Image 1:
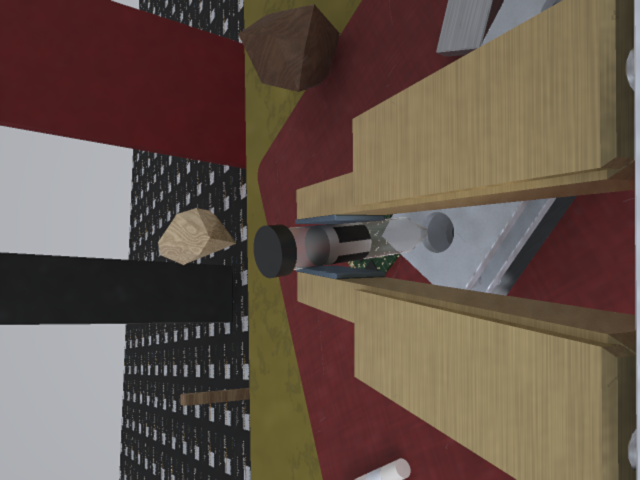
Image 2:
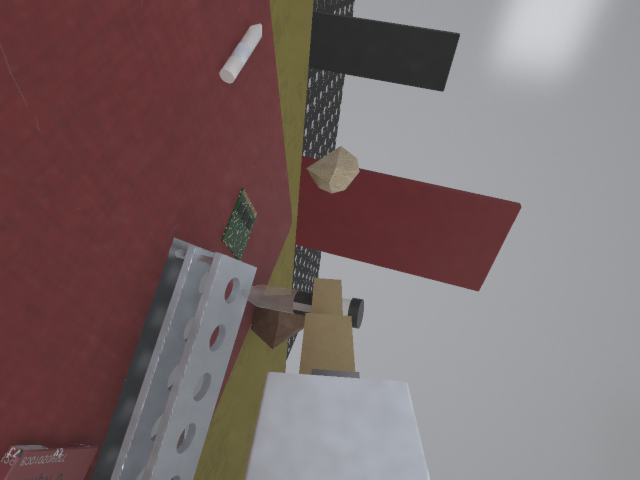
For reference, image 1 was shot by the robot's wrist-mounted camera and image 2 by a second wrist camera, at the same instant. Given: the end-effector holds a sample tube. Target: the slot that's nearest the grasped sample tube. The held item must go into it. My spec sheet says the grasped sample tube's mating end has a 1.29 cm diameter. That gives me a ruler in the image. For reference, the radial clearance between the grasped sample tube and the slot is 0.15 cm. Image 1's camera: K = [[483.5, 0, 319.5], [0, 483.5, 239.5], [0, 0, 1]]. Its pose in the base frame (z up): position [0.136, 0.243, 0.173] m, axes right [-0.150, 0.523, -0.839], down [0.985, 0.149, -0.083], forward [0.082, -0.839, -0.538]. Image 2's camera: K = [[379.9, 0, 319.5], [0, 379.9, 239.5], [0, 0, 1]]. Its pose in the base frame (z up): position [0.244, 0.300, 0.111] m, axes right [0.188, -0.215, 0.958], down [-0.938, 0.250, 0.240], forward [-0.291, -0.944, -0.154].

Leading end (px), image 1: (425, 232)
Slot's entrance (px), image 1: (436, 232)
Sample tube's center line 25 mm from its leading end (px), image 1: (378, 238)
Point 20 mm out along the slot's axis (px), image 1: (402, 232)
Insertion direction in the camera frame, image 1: [0.77, -0.01, 0.64]
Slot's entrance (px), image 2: (232, 290)
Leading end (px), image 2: (241, 292)
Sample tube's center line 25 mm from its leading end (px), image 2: (281, 299)
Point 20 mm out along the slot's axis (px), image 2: (262, 299)
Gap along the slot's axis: 0.57 cm
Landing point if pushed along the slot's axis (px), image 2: (233, 289)
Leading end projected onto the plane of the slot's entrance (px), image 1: (434, 232)

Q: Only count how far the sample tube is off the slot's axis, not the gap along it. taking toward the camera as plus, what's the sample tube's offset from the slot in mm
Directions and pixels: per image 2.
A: -1.0 mm

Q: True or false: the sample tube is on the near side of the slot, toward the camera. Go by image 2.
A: False

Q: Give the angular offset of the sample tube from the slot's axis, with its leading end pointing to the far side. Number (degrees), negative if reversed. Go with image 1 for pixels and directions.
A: -2
